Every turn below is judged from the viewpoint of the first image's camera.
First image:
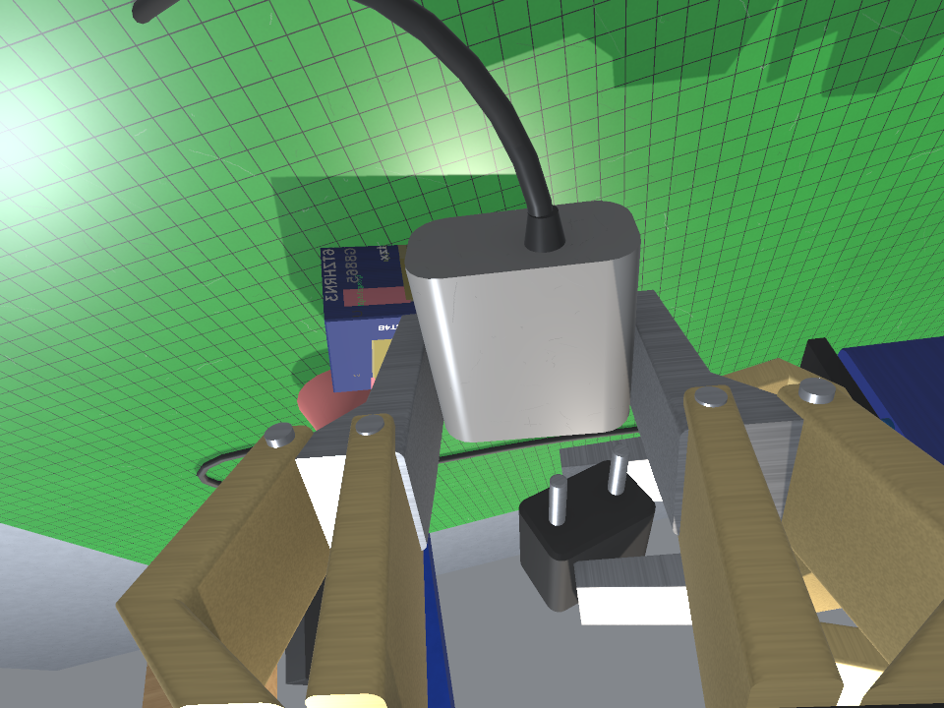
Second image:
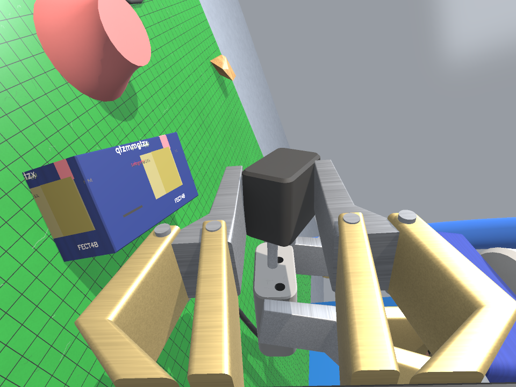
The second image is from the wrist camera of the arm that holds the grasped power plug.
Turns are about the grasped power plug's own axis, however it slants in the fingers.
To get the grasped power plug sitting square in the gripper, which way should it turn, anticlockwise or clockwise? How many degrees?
Clockwise, 28°
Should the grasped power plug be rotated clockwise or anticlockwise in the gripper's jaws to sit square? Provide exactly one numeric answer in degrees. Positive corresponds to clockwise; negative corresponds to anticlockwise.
28
